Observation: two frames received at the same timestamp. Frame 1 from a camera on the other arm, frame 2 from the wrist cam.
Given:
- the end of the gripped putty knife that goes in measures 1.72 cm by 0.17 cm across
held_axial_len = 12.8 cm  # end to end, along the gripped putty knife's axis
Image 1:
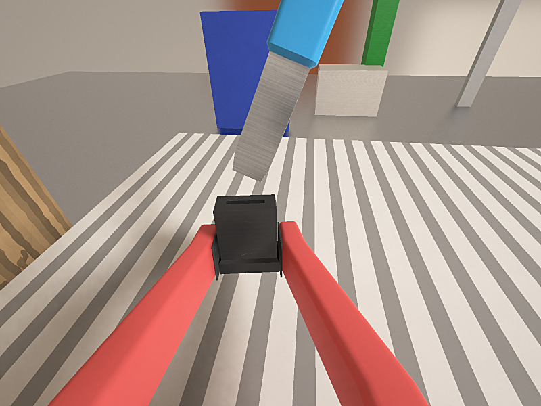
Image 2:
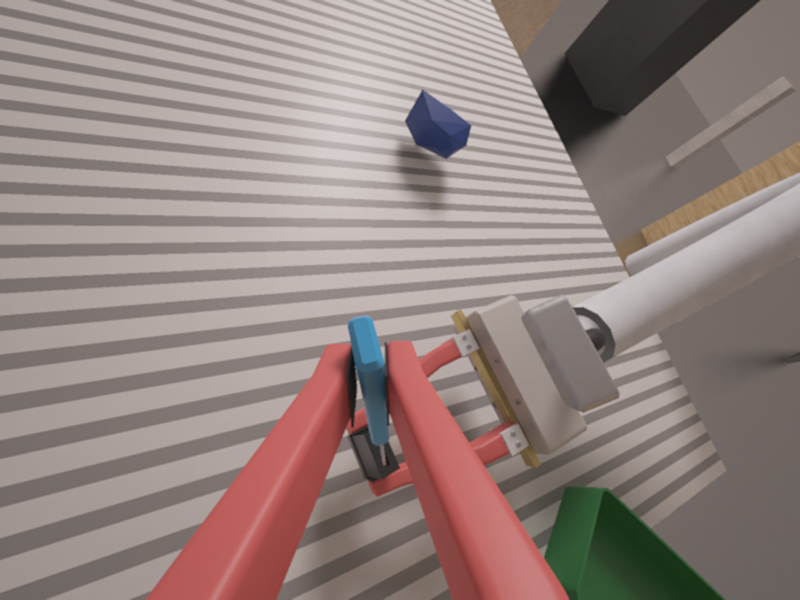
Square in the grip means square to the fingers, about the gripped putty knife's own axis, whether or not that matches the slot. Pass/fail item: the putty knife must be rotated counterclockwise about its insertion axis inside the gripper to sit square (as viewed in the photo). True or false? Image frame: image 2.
False
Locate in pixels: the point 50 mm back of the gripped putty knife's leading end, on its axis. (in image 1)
(289, 60)
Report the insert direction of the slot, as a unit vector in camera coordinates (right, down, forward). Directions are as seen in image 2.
[-0.35, 0.36, 0.86]
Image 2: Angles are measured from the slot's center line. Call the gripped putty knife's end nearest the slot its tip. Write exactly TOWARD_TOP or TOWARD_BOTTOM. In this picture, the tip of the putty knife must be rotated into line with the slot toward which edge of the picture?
TOWARD_TOP
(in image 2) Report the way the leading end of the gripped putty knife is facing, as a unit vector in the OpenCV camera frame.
[0.00, 0.62, 0.79]
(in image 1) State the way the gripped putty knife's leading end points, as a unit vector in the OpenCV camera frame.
[-0.37, 0.87, 0.33]
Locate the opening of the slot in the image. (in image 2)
(382, 451)
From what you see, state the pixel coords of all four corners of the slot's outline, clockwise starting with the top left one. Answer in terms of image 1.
(226, 201), (264, 199), (264, 202), (225, 204)
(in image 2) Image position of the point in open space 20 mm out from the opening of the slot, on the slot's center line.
(393, 451)
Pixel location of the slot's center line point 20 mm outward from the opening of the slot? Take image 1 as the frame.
(242, 162)
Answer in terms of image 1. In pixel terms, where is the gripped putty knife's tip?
(246, 175)
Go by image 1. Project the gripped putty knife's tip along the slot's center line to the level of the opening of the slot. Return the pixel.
(248, 197)
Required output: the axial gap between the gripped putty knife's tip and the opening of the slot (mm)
11.6 mm
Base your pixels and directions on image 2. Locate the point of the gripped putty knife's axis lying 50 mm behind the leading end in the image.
(377, 424)
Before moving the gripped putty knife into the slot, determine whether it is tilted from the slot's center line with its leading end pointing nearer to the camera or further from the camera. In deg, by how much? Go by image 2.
further, 20.9°
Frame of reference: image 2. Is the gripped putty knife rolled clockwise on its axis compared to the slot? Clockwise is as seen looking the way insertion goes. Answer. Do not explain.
yes
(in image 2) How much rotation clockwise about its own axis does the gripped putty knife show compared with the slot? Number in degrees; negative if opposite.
+14.2
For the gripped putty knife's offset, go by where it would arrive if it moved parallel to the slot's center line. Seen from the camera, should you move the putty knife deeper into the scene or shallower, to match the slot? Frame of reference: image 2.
Deeper
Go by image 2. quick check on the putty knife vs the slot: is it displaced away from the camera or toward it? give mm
toward the camera, 4.3 mm
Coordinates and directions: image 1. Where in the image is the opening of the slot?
(245, 202)
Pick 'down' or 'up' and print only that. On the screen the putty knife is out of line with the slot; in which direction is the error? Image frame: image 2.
down
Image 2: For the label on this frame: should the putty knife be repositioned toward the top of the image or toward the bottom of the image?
Top
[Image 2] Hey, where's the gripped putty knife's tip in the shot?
(381, 453)
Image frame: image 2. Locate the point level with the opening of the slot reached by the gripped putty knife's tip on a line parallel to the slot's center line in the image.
(375, 453)
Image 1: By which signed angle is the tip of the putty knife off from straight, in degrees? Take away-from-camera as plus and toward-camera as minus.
-9.9°
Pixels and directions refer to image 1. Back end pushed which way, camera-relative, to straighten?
Toward the camera.
